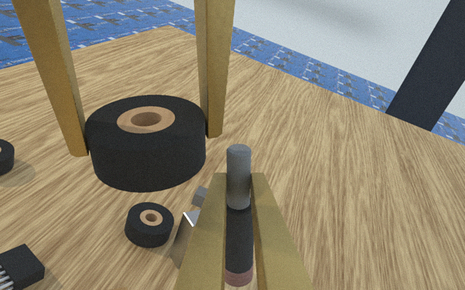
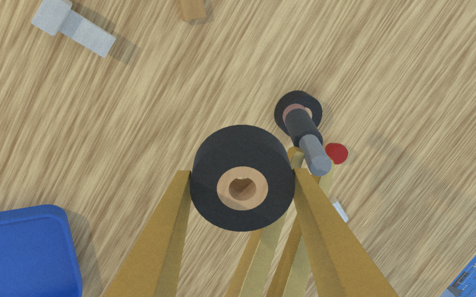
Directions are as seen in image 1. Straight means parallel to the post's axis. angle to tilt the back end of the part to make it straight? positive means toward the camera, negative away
-2°
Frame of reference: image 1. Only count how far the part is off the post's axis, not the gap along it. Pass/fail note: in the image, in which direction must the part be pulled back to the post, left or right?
Right
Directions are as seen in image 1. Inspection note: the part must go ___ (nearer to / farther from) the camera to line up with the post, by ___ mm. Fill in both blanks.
Farther from, 5.4 mm
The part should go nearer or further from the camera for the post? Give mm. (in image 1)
Further, 5.4 mm.
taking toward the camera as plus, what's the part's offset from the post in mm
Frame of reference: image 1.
+5.4 mm
